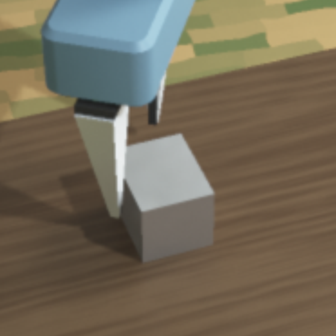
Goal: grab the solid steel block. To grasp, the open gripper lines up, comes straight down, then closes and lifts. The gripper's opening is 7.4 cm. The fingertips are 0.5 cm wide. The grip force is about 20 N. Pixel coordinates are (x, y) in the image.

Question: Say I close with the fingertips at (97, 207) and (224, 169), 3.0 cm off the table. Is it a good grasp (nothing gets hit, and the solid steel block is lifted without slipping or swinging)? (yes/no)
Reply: yes
